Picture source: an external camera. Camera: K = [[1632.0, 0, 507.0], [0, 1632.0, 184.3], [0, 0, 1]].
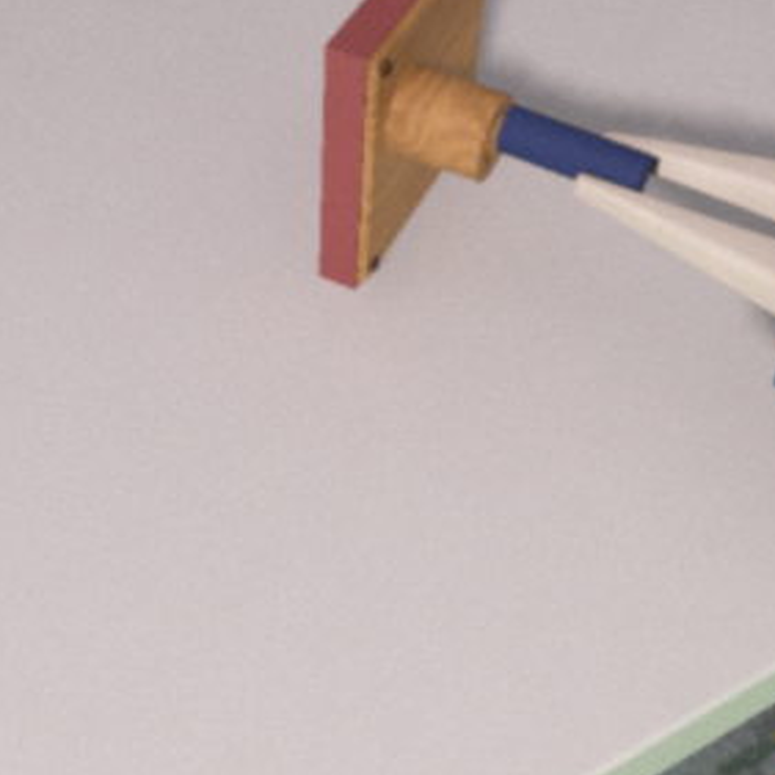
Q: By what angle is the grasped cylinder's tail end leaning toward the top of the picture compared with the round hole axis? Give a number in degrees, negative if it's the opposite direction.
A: -0.7

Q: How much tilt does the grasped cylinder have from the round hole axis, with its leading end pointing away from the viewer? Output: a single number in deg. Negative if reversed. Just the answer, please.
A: 1.3

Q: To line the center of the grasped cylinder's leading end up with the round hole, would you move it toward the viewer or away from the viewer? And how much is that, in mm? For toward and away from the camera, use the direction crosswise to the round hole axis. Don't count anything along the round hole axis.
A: Hard to tell from this view: probably between 13.0 mm toward and 4.0 mm away. I'd look again from closer, or from another side.

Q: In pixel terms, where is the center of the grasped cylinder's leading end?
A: (506, 128)

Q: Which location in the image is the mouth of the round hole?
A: (495, 139)

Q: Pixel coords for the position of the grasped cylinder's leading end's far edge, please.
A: (512, 130)

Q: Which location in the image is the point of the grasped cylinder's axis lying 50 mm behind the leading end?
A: (641, 178)

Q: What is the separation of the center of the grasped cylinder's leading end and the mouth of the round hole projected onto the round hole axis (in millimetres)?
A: 2.6 mm

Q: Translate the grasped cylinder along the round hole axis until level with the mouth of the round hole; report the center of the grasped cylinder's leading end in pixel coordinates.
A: (499, 125)

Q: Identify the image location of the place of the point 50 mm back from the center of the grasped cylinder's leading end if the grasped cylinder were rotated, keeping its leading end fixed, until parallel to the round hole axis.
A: (642, 176)
